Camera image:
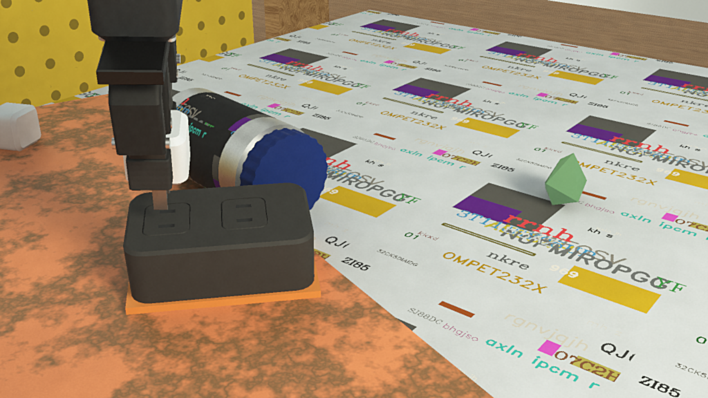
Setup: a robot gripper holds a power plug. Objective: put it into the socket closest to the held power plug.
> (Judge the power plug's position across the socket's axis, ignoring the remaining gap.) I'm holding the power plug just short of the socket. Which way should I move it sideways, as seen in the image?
Right.

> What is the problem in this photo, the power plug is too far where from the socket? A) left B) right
A

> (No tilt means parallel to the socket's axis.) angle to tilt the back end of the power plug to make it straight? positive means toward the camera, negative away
-6°

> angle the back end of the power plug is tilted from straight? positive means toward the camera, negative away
+6°

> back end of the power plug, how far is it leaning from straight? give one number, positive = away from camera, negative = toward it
-6°
